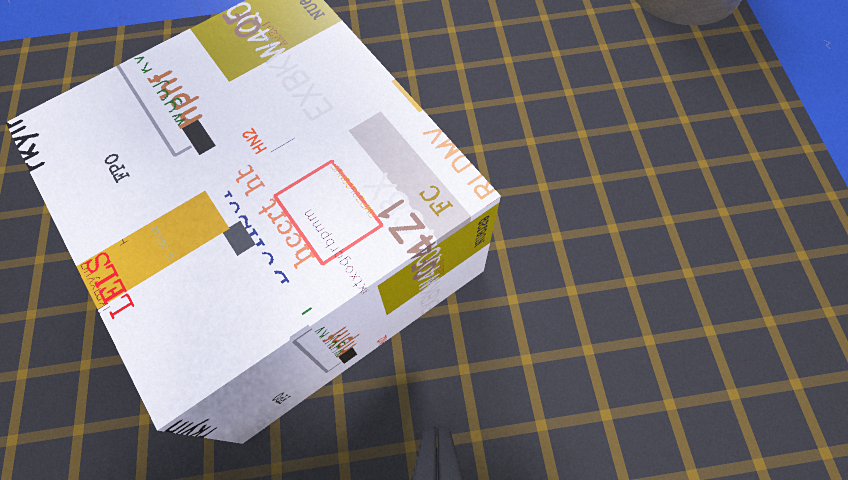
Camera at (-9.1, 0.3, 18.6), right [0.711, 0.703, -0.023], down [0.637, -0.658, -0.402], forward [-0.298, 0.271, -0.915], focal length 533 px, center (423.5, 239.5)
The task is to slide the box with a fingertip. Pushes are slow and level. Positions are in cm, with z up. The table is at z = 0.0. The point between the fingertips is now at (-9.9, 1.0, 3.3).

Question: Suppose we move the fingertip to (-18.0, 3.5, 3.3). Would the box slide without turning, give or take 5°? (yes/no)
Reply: no

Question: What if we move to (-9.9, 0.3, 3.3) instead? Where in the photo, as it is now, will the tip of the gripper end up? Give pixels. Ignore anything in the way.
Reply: (416, 454)

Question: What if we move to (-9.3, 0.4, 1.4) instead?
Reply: (434, 467)

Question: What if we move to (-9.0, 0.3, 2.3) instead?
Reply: (440, 476)
